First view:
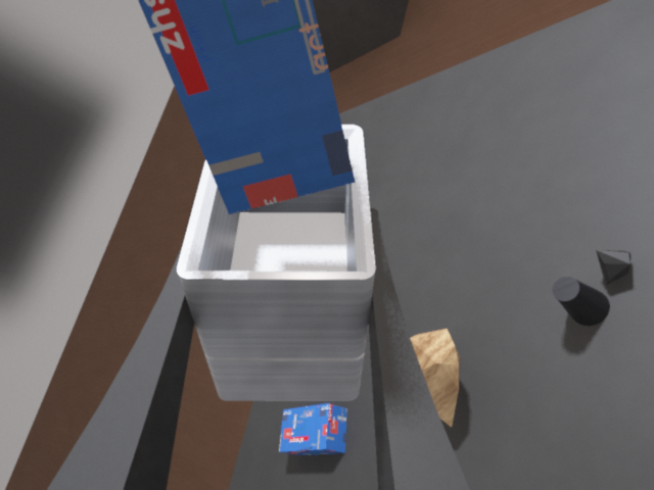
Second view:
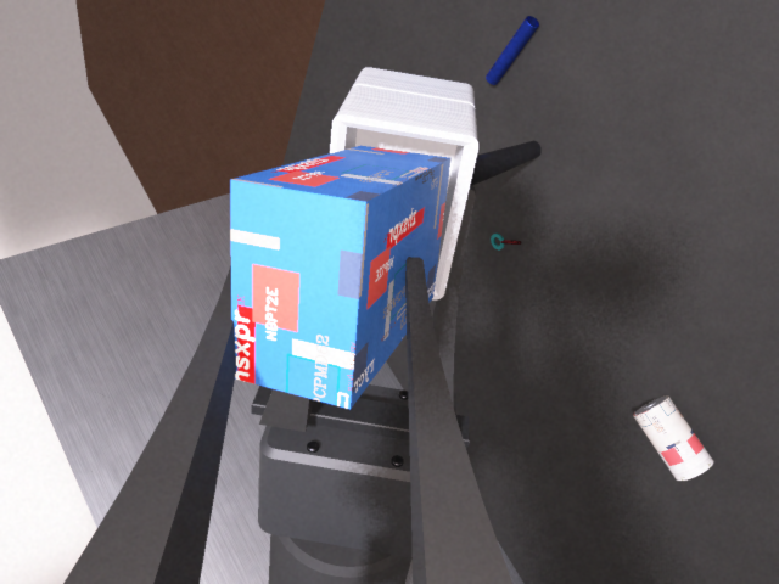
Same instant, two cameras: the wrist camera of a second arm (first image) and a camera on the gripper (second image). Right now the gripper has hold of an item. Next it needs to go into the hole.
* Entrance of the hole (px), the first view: [283, 189]
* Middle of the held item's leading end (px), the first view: [290, 157]
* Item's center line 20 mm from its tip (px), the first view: [264, 72]
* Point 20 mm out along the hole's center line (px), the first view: [278, 118]
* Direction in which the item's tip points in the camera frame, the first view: [0.24, 0.79, 0.56]
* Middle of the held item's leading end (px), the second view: [398, 223]
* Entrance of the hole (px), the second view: [392, 215]
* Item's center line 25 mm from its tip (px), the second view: [368, 244]
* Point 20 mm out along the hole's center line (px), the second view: [386, 247]
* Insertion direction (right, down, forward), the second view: [0.10, -0.55, 0.83]
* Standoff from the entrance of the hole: 8.3 mm
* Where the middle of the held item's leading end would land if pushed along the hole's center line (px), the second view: [400, 210]
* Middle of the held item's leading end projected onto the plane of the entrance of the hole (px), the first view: [292, 184]

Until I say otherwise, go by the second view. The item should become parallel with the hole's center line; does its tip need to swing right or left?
Left

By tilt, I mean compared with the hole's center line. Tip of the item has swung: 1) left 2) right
2

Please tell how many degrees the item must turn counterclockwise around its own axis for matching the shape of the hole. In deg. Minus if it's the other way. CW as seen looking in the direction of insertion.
-5

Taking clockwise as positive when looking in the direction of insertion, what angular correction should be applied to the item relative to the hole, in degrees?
5°

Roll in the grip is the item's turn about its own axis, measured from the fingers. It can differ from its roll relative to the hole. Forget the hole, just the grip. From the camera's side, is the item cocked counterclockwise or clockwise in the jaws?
clockwise

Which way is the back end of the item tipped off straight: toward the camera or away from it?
The back end is tipped toward the camera.

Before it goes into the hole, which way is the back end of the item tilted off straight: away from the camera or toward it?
The back end is tilted 12° toward the camera.

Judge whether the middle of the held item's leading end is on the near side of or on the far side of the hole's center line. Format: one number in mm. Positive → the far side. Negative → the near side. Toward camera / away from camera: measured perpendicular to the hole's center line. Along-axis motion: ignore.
-2.1

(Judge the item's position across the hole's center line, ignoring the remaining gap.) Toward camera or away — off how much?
2.1 mm toward the camera.

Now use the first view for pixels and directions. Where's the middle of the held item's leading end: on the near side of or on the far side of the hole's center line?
Far side

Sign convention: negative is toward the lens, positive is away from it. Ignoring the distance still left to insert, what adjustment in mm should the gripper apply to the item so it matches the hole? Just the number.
-1.8
